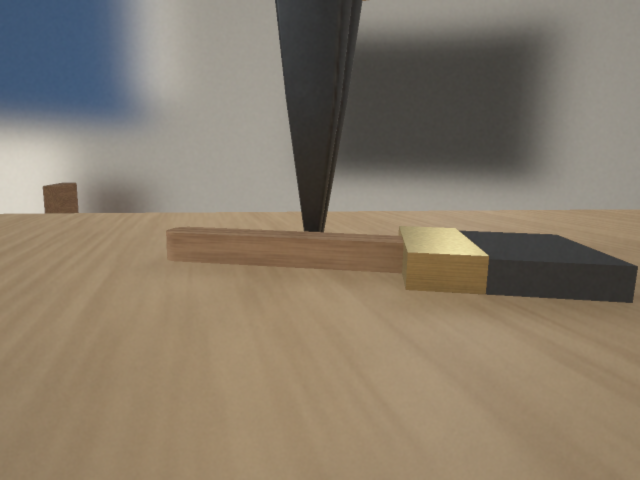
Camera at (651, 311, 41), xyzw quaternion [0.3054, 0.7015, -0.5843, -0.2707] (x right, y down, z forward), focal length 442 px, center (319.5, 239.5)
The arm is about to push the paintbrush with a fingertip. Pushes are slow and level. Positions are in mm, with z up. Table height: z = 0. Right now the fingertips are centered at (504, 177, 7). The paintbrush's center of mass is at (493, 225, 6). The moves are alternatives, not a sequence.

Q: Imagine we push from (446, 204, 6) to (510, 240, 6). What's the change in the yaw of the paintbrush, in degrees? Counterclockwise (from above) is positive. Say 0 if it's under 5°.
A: -24

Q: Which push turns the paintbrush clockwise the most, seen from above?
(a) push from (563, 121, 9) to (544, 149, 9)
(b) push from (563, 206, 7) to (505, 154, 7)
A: (b)

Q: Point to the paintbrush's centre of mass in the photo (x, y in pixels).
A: (420, 254)

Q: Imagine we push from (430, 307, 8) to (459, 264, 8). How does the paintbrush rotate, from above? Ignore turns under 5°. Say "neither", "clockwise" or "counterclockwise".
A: neither

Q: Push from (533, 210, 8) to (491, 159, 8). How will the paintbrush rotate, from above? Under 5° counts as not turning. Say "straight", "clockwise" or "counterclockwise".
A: clockwise

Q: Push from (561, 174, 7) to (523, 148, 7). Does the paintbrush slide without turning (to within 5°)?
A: No.

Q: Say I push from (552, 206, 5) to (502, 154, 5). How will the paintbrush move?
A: It slides, and turns clockwise by about 25° (seen from above).

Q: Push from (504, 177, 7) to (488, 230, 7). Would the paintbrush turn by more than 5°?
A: No
